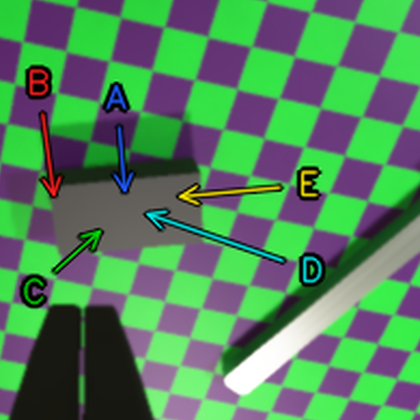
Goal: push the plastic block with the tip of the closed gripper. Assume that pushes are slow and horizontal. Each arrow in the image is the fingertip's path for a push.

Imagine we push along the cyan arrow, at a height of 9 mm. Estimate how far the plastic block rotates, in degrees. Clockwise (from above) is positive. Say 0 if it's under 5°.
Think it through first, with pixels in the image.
The push goes from (282, 260) to (147, 214).
In the image, it goes mostly left.
The center of mass is at (125, 206).
The push's line passes through the center of mass.
Pushing left, through the center of mass, slides it with almost no turn.
Answer: 0
